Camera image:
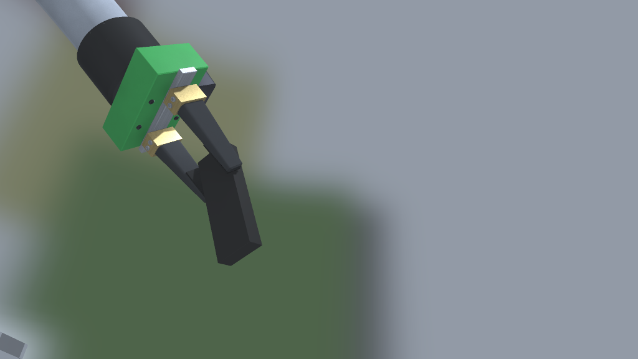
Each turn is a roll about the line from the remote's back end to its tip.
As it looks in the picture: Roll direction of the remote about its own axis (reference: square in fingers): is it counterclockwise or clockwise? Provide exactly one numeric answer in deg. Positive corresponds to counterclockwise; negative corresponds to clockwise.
-18

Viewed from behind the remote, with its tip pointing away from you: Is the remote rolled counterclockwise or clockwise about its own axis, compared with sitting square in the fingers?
Counterclockwise

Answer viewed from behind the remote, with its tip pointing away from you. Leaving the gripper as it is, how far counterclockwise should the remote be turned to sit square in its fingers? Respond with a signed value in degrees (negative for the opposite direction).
-18
